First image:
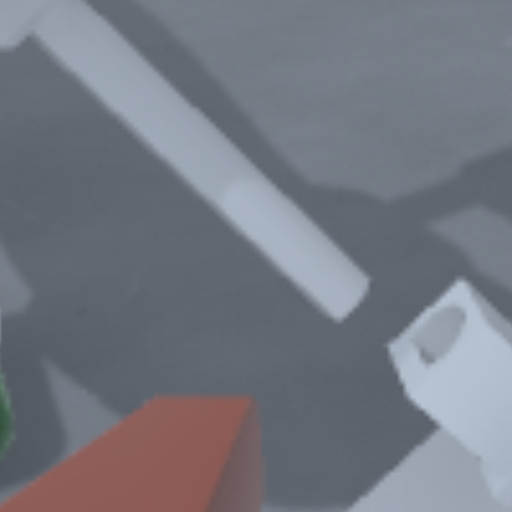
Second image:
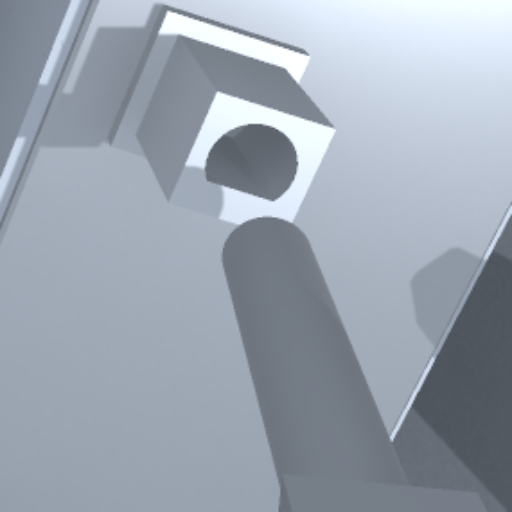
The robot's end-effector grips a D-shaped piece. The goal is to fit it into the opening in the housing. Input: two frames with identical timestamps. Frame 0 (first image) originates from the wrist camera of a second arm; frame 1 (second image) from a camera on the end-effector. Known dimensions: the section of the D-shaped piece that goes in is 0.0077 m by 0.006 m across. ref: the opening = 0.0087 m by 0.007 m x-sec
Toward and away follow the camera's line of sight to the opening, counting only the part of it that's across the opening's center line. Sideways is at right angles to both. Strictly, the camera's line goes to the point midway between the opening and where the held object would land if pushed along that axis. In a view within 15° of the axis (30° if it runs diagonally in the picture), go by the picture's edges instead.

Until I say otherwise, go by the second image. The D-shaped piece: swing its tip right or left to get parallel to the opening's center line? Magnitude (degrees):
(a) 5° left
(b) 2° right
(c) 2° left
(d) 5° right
a

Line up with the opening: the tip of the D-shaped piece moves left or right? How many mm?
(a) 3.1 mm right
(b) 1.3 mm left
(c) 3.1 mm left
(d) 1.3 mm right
a

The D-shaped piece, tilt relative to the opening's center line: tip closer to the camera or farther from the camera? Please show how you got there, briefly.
If it were straight, the D-shaped piece would be seen about 32° from end-on
It's seen about 25° from end-on
Its back end leans 32 - 25 = 7° closer to the camera, so its tip points farther from the camera
Answer: Farther

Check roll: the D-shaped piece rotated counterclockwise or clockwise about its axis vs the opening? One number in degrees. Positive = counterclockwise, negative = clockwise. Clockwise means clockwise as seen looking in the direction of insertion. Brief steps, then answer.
Across its tip, its midline runs from (222, 254) to (312, 260)
Matched to the opening, that would run from (225, 242) to (308, 273)
So it's rolled about 18° counterclockwise
Answer: 18

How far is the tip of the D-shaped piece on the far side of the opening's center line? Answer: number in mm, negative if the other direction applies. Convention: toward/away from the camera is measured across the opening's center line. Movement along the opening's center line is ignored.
2.5

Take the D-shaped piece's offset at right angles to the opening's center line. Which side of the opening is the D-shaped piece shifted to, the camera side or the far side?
The far side, 2.5 mm.

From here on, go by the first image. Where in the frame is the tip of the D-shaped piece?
(344, 302)

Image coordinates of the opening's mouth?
(435, 336)

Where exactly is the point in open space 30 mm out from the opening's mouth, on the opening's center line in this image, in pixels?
(241, 163)

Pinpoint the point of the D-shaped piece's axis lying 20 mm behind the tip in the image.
(209, 173)

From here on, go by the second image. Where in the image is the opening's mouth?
(251, 166)

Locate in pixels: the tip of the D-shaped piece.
(267, 257)

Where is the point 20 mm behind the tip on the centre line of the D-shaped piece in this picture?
(304, 371)

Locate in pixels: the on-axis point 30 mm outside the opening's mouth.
(361, 336)

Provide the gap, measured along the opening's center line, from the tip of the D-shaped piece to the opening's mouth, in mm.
10.8

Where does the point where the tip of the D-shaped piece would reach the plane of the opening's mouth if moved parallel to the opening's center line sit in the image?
(234, 202)

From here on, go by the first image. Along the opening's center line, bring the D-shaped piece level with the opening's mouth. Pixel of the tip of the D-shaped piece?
(410, 359)
